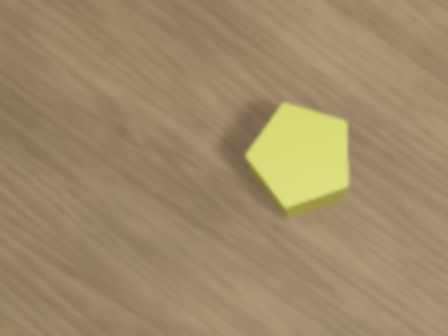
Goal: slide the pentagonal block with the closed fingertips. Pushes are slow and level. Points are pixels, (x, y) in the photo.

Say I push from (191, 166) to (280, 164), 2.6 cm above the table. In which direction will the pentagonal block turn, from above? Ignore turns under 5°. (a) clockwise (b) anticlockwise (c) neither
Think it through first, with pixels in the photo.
In the photo, it goes mostly right.
The center of mass is at (301, 164).
The push's line passes through the center of mass.
Pushing right, through the center of mass, slides it with almost no turn.
Answer: c
